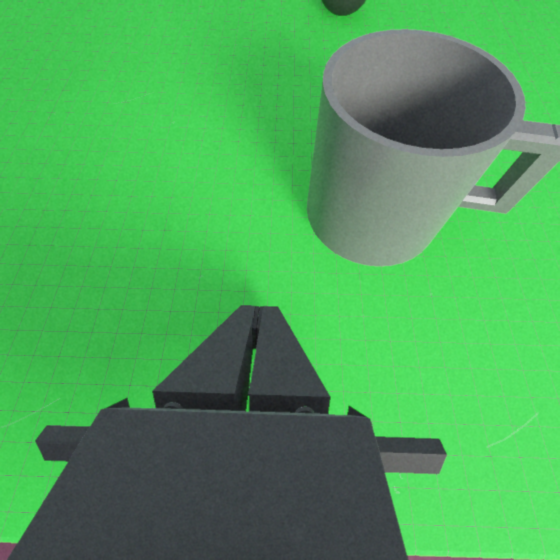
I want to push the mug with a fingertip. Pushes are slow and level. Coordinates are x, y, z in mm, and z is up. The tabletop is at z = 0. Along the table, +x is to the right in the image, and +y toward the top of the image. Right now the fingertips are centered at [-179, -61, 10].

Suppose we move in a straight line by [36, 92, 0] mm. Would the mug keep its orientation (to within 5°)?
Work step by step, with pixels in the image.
The push goes from [259, 315] to [323, 171].
In the image, it goes mostly up.
The center of mass is at [398, 171]. Projected to the push's height, it's at [385, 200].
The push's line passes left of the center of mass.
Pushing up, left of the center of mass, turns it clockwise.
Answer: No

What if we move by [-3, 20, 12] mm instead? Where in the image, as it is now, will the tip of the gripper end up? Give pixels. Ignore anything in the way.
[253, 265]
